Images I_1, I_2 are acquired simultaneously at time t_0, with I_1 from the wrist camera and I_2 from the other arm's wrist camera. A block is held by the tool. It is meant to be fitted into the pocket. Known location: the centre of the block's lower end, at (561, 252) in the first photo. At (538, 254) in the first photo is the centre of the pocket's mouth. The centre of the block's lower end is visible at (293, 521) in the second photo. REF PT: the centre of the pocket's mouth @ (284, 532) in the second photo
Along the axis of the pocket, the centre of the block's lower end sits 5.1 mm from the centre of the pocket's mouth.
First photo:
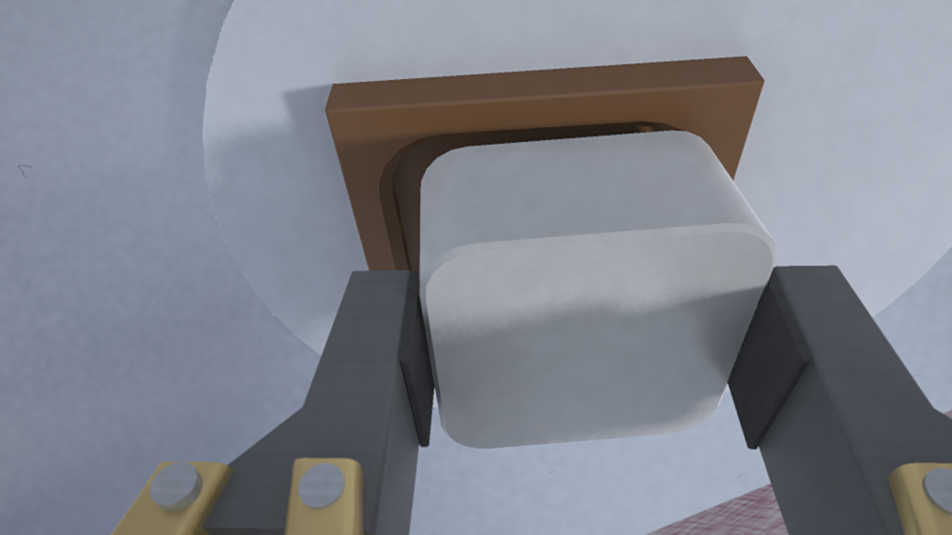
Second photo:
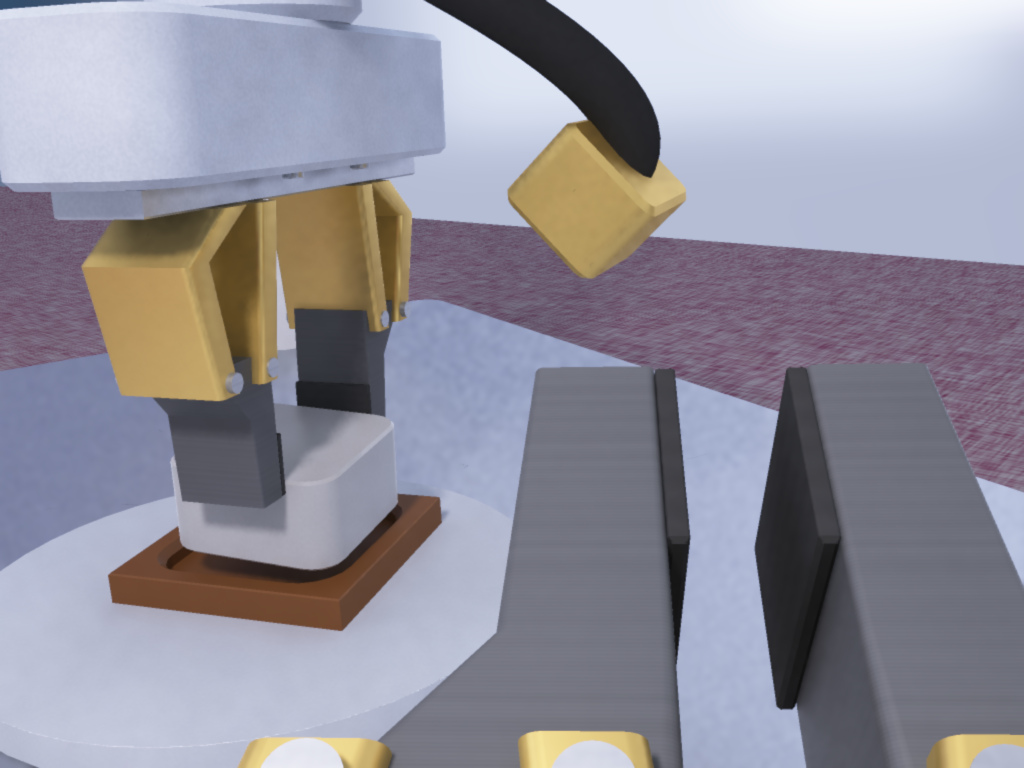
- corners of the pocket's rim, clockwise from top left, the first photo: (381, 148), (704, 128), (653, 331), (421, 343)
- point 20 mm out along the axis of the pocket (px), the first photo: (549, 339)
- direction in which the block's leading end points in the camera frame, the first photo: [-0.06, -0.68, 0.73]
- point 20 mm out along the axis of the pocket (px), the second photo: (276, 463)
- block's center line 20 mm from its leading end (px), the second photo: (287, 452)
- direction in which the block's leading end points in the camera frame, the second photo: [0.01, 0.94, 0.34]
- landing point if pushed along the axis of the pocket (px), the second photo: (295, 539)
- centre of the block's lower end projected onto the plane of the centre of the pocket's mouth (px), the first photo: (558, 232)
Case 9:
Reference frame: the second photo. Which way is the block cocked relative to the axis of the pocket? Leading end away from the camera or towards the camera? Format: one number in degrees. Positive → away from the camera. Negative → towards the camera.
4
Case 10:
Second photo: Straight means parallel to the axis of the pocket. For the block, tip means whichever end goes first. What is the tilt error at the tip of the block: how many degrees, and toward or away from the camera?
4° away from the camera
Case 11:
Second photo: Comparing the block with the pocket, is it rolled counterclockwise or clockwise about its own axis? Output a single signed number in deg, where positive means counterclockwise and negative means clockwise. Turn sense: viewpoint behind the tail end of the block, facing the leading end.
-1
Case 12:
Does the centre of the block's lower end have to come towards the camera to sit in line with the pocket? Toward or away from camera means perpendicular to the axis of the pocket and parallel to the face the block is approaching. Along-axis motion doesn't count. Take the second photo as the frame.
no
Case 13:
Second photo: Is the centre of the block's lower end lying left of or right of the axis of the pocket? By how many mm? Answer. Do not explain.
right, 3 mm
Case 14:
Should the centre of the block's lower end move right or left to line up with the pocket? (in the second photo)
left
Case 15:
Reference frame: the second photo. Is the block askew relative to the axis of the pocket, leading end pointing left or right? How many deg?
left, 1°
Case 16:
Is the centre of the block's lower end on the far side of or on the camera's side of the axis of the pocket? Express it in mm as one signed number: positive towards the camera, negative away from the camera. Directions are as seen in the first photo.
5
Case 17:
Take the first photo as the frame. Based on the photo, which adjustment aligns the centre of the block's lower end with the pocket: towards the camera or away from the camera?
away
